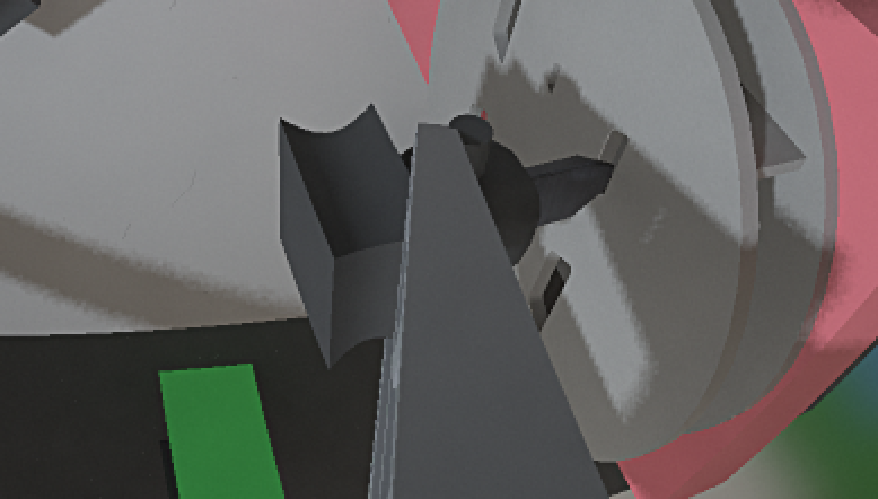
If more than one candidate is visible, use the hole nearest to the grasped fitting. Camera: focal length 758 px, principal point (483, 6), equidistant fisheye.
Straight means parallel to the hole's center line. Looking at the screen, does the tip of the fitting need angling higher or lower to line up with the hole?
Lower
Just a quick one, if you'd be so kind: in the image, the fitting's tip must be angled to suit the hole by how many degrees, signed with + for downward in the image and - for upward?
+5.4°
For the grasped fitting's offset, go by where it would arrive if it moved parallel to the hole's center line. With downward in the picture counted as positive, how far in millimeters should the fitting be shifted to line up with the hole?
-3 mm
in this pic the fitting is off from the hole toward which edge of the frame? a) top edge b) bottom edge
b
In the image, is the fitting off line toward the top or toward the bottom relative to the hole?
Toward the bottom
